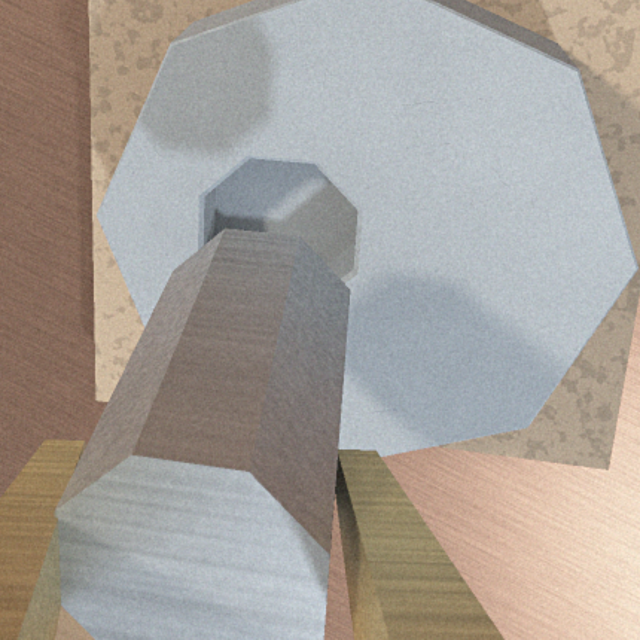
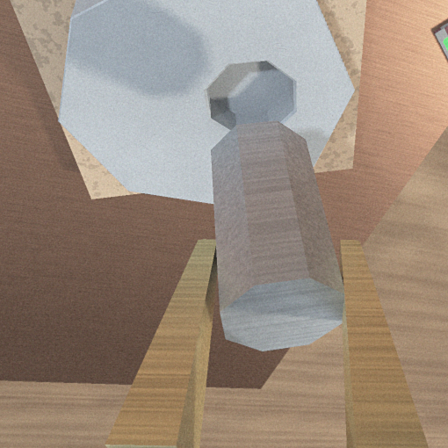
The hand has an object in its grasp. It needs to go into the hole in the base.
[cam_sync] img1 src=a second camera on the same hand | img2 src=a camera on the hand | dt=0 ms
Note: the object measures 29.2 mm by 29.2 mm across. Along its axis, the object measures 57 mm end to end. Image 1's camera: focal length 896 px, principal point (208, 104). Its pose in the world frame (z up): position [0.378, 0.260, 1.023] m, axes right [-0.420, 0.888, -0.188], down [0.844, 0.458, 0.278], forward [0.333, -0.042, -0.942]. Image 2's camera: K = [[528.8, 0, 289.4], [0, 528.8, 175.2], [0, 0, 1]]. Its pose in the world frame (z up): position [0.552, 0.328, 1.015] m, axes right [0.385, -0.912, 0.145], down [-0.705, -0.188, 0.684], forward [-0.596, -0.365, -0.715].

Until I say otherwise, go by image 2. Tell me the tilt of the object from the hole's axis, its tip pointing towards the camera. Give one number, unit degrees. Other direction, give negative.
0
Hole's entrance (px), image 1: (278, 234)
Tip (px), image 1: (258, 313)
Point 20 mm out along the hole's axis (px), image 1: (265, 281)
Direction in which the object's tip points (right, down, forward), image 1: [0.19, -0.28, 0.94]
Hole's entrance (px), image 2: (251, 101)
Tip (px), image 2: (259, 159)
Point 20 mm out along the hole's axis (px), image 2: (257, 136)
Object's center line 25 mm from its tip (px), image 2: (269, 218)
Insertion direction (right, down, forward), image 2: [-0.15, -0.68, 0.71]
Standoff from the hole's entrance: 31.1 mm
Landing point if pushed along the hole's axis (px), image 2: (250, 101)
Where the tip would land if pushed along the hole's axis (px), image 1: (280, 234)

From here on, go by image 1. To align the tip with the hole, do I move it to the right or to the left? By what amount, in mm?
Left, 0.4 mm
